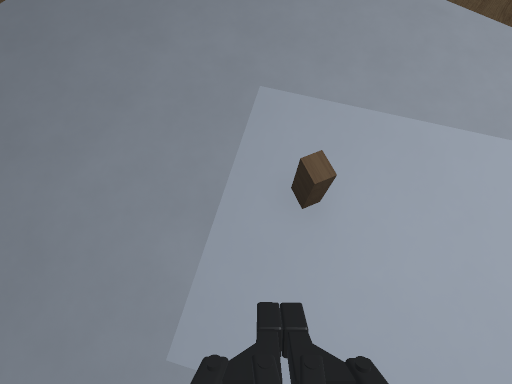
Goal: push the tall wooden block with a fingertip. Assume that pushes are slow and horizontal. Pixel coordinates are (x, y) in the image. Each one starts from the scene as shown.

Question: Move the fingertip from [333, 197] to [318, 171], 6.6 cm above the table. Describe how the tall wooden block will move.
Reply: It starts to tip over.

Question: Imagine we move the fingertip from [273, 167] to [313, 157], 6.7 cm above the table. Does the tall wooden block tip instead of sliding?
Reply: Yes
